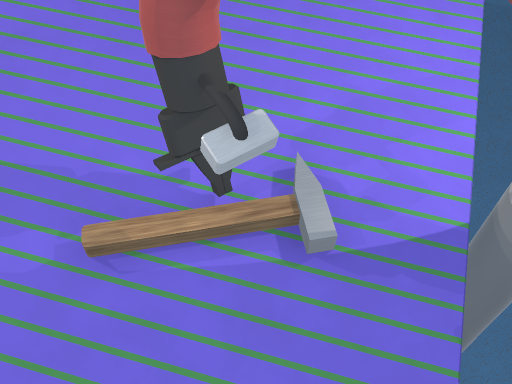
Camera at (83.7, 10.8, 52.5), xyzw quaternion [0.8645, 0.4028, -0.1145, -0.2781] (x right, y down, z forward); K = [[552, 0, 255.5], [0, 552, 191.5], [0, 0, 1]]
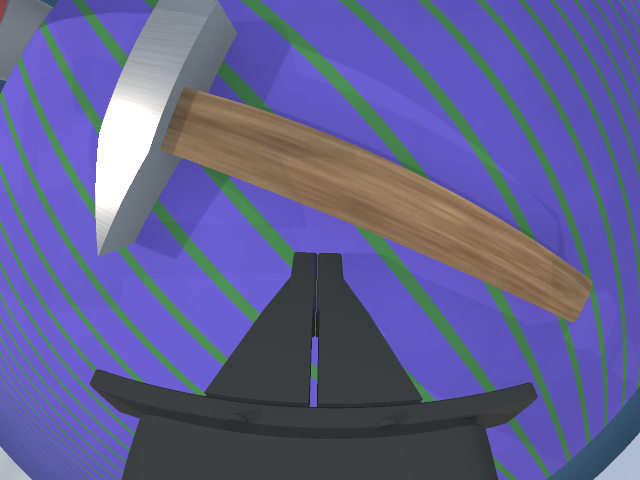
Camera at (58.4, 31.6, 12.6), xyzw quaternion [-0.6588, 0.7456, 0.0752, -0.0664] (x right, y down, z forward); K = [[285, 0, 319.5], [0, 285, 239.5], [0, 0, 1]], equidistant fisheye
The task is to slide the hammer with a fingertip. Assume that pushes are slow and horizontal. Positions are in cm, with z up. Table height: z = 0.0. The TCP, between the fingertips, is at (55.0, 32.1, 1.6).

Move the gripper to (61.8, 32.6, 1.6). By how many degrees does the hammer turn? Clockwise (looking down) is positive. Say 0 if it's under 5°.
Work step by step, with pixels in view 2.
The push goes from (317, 268) to (283, 99).
In view 2, it goes mostly up.
The center of mass is at (183, 113).
The push's line passes right of the center of mass.
Pushing up, right of the center of mass, turns it counterclockwise.
Answer: -36

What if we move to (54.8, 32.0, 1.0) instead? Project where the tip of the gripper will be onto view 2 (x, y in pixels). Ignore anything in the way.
(321, 268)

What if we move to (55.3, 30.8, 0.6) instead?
(347, 250)
